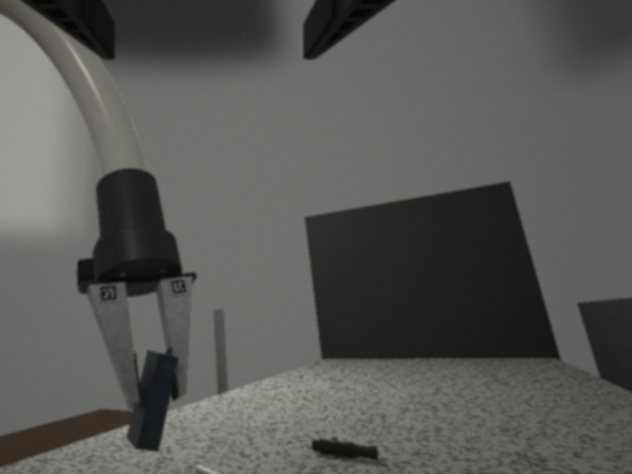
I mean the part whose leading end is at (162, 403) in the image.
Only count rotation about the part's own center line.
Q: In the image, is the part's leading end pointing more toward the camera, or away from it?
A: Toward

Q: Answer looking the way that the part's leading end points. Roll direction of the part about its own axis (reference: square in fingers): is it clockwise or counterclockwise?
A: Counterclockwise

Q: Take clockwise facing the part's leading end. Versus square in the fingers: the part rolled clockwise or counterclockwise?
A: Clockwise

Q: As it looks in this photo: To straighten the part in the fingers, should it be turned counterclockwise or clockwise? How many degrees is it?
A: 18.8 deg counterclockwise

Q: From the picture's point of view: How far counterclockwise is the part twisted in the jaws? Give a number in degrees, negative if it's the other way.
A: -18.8
